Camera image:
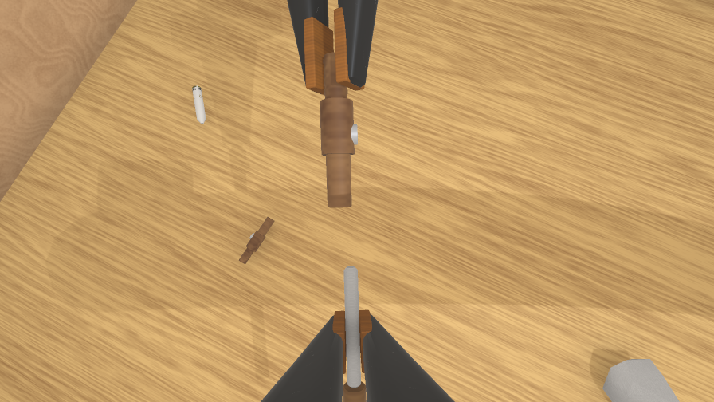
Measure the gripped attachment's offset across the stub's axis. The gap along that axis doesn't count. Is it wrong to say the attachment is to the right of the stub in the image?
Yes
